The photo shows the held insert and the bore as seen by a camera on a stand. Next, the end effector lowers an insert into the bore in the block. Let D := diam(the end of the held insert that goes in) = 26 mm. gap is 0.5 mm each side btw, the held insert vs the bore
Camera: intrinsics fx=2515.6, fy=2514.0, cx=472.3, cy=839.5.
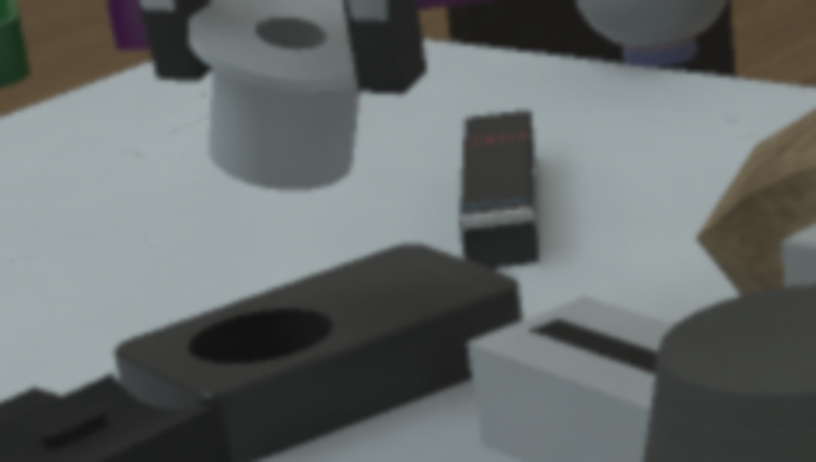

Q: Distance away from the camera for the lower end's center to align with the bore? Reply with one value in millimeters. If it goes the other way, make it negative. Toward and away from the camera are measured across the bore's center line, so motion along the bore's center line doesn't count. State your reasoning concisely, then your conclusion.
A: Lower end at (280, 154), bore at (260, 335)
Gap along the axis ≈ 30.7 mm
Pushed straight in, it lands at (308, 317)
Its miss has a component of 10.2 px away from the camera
Scale that way ≈ 1.87 px/mm
Offset = 10.2 / 1.87 = 5.5 mm
Answer: -5.5
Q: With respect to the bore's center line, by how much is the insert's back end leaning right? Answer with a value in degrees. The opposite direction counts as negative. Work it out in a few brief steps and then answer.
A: Lower end at (280, 154)
20 mm back along its center line: (289, 49)
If it were straight, that would be at (261, 42)
The difference has a component of 26.3 px right
At about 5.73 px/mm, that's 26.3 / 5.73 = 4.6 mm
Its back end leans asin(4.6 / 20) = 13° that way, so its lower end points left
Answer: 13
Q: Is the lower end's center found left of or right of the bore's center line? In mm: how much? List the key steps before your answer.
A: Lower end at (280, 154), bore at (260, 335)
Gap along the axis ≈ 30.7 mm
Pushed straight in, it lands at (308, 317)
Its miss has a component of 50.7 px right
Scale that way ≈ 5.42 px/mm
Offset = 50.7 / 5.42 = 9.4 mm
Answer: right, 9.4 mm
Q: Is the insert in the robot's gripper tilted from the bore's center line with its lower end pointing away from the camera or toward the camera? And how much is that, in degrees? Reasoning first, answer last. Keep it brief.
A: If it were straight, the insert would be seen about 74° from end-on
It's seen about 62° from end-on
Its back end leans 74 - 62 = 12° toward the camera, so its lower end points away from the camera
Answer: away, 12°
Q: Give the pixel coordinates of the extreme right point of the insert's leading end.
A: (352, 157)
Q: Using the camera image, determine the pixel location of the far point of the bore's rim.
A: (256, 311)
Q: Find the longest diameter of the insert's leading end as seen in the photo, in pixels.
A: 145 px
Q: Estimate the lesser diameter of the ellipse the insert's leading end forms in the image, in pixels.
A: 69 px
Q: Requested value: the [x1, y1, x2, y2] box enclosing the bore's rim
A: [188, 308, 332, 364]
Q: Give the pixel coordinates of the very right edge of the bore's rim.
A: (333, 323)
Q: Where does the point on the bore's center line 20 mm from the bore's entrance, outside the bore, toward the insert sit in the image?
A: (241, 230)
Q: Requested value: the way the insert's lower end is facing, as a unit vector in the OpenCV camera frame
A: [-0.13, 0.73, 0.67]
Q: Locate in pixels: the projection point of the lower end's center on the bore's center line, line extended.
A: (230, 171)
